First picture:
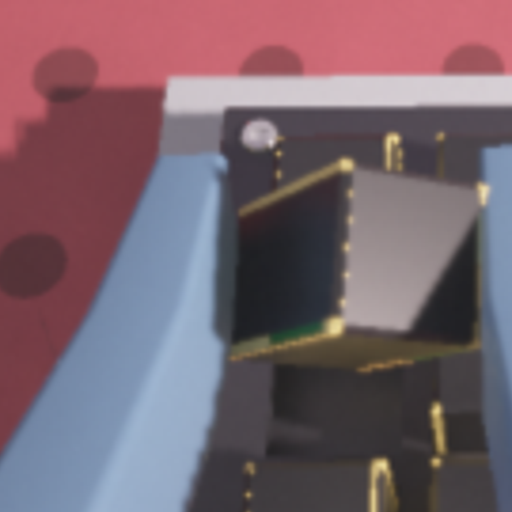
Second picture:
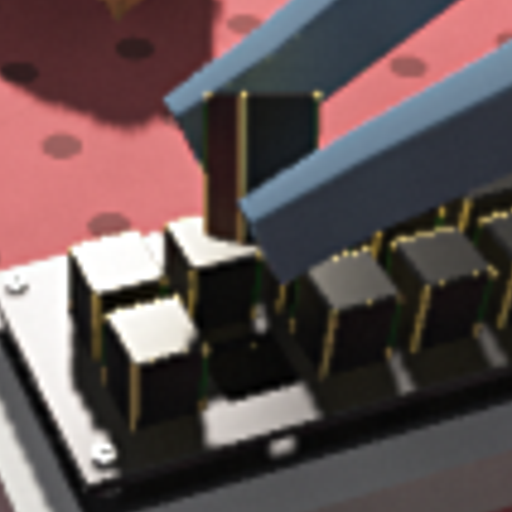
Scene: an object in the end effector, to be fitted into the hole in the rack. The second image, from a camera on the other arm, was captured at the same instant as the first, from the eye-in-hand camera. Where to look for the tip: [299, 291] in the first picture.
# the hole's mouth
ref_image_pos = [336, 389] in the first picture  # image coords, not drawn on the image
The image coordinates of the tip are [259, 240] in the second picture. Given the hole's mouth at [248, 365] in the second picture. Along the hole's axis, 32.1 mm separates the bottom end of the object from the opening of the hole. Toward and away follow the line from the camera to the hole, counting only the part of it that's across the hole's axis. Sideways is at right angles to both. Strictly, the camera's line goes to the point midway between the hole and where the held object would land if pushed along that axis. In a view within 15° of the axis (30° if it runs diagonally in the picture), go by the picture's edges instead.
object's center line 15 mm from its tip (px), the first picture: [364, 271]
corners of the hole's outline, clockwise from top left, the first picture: [275, 326], [405, 324], [401, 454], [264, 457]
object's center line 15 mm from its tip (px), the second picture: [260, 153]
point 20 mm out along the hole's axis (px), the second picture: [256, 288]
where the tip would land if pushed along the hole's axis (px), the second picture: [246, 368]
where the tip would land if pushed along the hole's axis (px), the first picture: [332, 382]
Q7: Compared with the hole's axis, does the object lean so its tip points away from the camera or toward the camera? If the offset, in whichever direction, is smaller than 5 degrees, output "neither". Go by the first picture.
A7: away
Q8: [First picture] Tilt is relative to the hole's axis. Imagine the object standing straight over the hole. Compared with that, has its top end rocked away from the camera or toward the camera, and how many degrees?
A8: Toward the camera, 24 degrees.
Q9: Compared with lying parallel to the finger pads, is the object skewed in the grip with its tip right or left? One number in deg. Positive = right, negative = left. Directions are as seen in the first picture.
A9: -32
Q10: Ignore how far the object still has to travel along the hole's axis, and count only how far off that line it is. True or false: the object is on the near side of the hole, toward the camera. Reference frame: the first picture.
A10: False
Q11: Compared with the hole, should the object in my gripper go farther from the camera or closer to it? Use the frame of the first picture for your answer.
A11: It should go closer to the camera.
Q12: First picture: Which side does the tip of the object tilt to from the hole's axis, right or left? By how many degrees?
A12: 25 degrees left
